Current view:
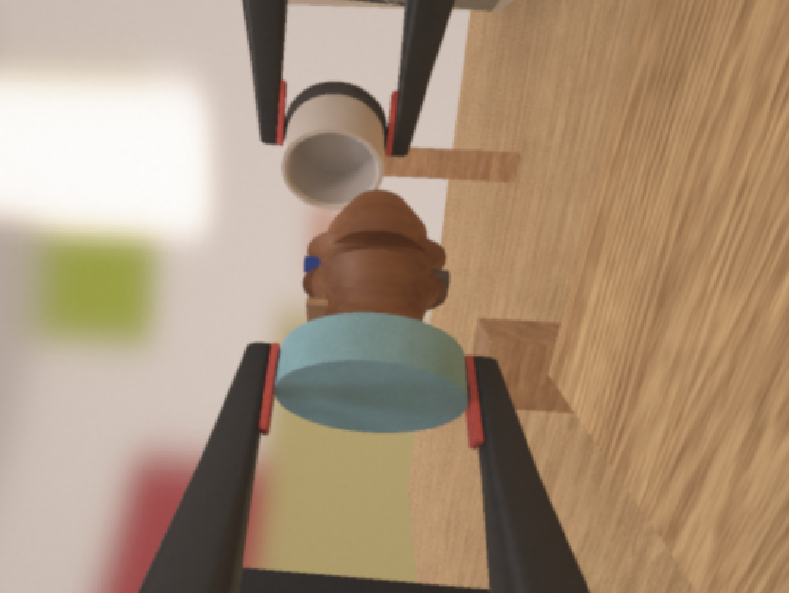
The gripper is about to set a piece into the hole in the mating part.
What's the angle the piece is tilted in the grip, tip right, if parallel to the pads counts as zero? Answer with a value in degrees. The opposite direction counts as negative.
+1
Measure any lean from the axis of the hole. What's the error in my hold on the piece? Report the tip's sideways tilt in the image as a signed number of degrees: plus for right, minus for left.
2°
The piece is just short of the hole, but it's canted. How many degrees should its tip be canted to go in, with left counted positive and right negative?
+2°
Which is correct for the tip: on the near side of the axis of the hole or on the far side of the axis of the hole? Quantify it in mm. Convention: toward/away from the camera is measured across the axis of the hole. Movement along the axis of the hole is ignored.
2.5 mm to the near side
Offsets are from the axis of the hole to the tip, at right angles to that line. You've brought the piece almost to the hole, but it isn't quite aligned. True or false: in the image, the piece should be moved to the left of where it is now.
True
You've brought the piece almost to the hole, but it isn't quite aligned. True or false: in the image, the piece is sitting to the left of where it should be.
False
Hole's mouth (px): [332, 173]
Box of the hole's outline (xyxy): [288, 135, 376, 205]
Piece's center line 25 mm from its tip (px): [375, 278]
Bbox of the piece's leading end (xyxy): [347, 189, 409, 233]
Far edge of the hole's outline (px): [332, 205]
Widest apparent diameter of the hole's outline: 88 px
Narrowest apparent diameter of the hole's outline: 69 px
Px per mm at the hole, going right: 3.0
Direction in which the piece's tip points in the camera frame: [0.08, -0.84, 0.54]
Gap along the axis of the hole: 20.2 mm
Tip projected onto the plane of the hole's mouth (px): [378, 169]
